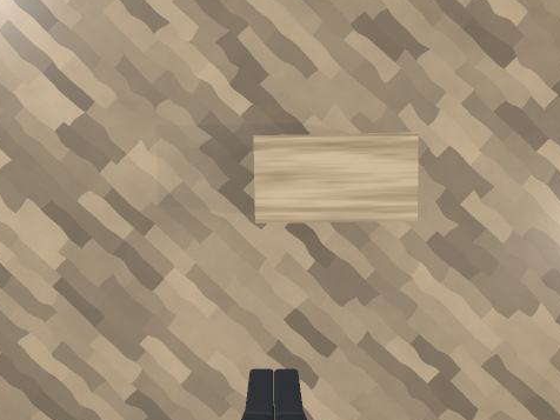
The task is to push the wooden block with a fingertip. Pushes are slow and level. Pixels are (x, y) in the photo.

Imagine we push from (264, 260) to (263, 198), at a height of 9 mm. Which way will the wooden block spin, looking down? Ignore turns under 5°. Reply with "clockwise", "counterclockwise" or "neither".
clockwise

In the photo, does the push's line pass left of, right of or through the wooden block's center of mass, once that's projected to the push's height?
Left of it

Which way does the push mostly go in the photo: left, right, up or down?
up
